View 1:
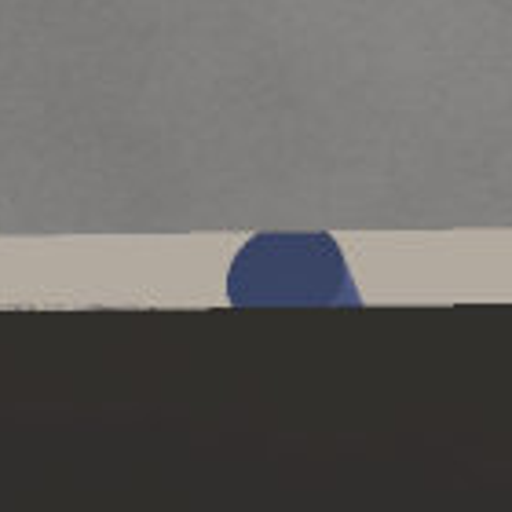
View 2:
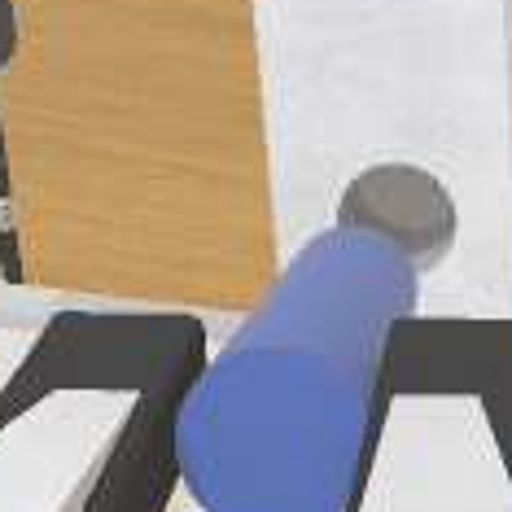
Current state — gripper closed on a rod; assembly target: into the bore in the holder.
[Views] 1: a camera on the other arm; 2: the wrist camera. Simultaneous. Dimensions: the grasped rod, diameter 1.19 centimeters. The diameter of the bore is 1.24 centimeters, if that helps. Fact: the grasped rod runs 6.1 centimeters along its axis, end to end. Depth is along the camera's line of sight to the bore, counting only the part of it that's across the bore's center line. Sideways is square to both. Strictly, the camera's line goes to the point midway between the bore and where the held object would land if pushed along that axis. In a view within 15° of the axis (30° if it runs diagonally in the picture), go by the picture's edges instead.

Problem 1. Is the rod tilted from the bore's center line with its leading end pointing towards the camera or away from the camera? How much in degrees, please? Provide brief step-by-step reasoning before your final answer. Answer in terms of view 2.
If it were straight, the rod would be seen about 18° from end-on
It's seen about 10° from end-on
Its back end leans 18 - 10 = 8° towards the camera, so its leading end points away from the camera
Answer: Away, 8°
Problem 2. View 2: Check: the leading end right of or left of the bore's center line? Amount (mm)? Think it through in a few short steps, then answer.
Leading end at (352, 289), bore at (396, 221)
Gap along the axis ≈ 25.3 mm
Pushed straight in, it lands at (378, 220)
Its miss has a component of 18.1 px left
Scale that way ≈ 9.73 px/mm
Offset = 18.1 / 9.73 = 1.9 mm
Answer: Left, 1.9 mm
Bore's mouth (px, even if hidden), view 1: (256, 107)
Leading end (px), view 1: (285, 275)
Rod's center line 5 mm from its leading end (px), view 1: (296, 298)
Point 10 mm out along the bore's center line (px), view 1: (268, 171)
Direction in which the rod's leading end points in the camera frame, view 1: [-0.12, -0.64, -0.76]
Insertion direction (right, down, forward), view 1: [0.01, -0.67, -0.74]
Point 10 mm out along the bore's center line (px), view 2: (388, 247)
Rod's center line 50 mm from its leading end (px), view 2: (293, 404)
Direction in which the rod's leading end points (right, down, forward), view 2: [-0.03, -0.21, 0.98]
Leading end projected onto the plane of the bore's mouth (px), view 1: (257, 125)
